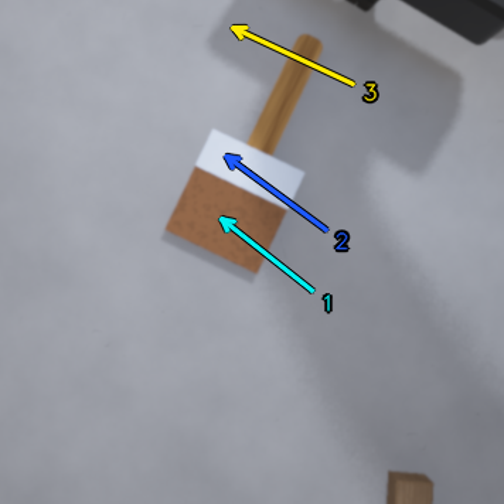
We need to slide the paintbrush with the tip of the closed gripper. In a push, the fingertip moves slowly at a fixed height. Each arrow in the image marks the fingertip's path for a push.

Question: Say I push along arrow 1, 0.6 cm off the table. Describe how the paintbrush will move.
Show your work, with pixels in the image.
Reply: The push goes from (312, 290) to (222, 219).
In the image, it goes mostly left.
The center of mass is at (250, 167).
The push's line passes below the center of mass.
Pushing left, below the center of mass, turns it clockwise.
Answer: It slides, and turns clockwise by about 25° (seen from above).
